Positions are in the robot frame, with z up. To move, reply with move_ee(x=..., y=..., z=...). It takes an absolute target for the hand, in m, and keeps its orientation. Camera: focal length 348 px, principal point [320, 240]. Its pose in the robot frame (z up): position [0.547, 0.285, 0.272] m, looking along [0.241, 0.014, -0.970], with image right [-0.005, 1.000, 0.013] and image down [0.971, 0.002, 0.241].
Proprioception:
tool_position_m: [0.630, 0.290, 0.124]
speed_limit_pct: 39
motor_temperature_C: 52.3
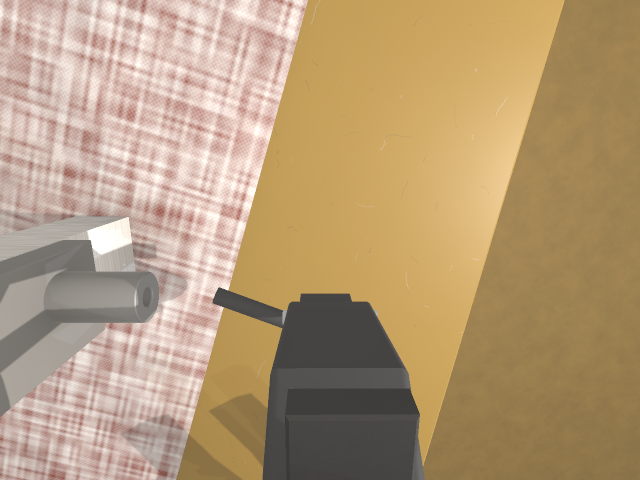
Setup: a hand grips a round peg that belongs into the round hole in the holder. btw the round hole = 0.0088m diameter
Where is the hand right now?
[0.630, 0.290, 0.124]

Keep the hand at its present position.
move_ee(x=0.630, y=0.290, z=0.124)

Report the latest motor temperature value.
52.3 C
